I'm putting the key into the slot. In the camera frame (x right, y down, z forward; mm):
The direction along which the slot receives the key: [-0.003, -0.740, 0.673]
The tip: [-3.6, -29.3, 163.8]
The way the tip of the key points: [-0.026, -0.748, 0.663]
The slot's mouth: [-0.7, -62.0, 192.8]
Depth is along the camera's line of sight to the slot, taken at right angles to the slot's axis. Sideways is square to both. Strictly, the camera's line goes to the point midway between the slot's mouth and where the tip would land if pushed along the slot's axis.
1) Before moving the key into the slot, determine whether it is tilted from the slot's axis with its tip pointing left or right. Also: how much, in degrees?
Left, 1 degree
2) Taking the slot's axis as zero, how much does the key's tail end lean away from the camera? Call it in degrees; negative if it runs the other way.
+1
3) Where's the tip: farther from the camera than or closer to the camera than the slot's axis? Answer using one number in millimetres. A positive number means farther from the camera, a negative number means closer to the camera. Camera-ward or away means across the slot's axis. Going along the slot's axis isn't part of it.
+1
